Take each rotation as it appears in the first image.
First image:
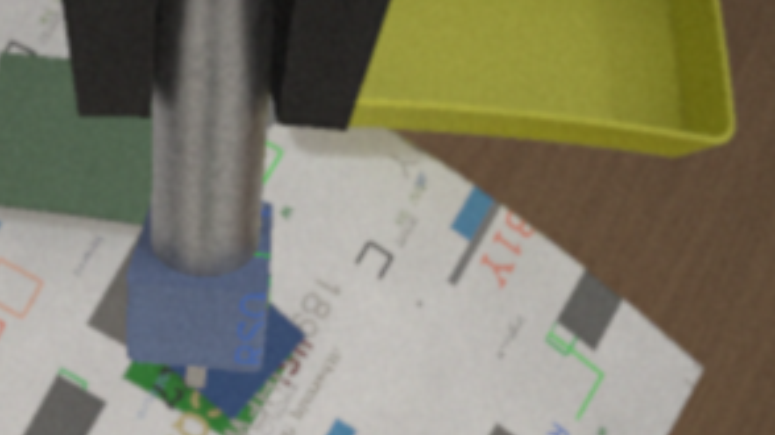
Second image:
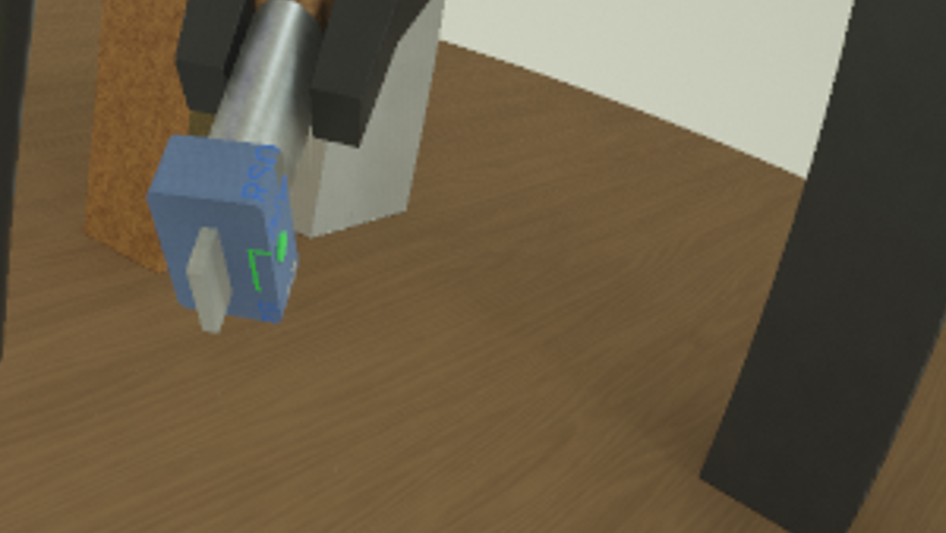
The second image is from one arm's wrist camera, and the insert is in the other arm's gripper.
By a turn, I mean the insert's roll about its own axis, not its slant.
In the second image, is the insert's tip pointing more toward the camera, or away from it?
toward

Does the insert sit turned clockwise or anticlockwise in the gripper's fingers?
clockwise
